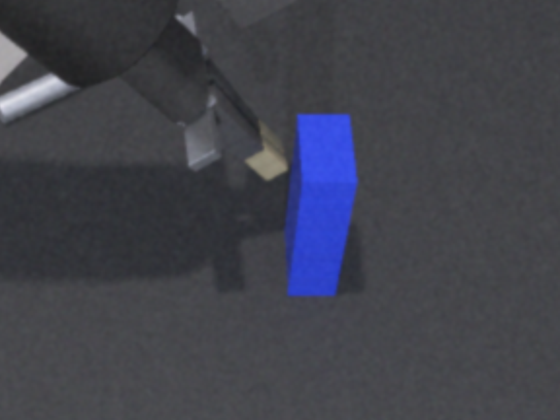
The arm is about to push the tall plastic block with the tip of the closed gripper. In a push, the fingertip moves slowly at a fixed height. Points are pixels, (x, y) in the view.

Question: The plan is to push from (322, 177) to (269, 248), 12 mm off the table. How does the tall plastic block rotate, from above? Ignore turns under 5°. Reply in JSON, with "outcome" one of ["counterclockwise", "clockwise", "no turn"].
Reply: {"outcome": "counterclockwise"}
